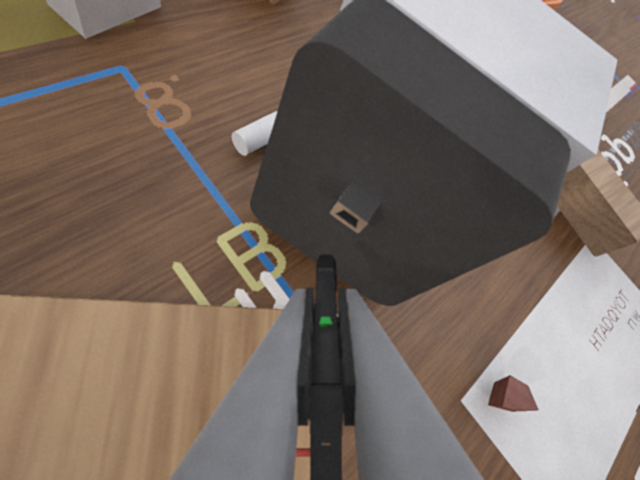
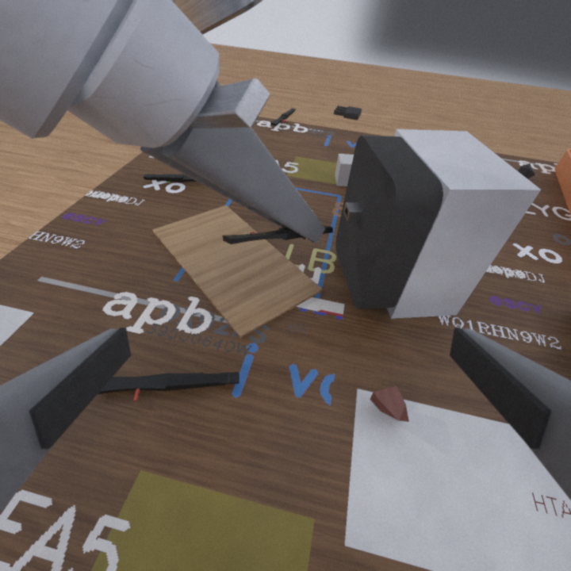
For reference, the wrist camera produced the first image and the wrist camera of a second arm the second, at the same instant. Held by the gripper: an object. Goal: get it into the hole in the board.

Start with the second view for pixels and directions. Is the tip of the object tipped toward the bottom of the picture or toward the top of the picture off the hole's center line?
up

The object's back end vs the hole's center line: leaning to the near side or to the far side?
near side

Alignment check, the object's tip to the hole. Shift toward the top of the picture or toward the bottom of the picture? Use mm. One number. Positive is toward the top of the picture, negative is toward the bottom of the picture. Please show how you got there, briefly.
Tip at [330, 229], hole at [346, 211]
Gap along the axis ≈ 8.7 mm
Pushed straight in, it lands at [343, 228]
Its miss has a component of 16.8 px toward the bottom of the picture
Scale that way ≈ 1.62 px/mm
Offset = 16.8 / 1.62 = 10.4 mm
Answer: 10.4

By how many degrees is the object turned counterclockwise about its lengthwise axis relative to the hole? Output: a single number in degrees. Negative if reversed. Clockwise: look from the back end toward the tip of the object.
24

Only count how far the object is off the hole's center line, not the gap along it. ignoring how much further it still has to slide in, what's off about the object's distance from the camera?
it's too far

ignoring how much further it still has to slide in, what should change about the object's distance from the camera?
make it closer
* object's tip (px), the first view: [326, 257]
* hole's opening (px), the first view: [348, 218]
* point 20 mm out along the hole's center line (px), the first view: [313, 271]
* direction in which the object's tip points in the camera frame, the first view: [0.00, -0.80, 0.60]
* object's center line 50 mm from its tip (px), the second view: [264, 235]
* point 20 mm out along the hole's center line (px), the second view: [314, 212]
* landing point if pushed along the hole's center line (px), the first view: [339, 236]
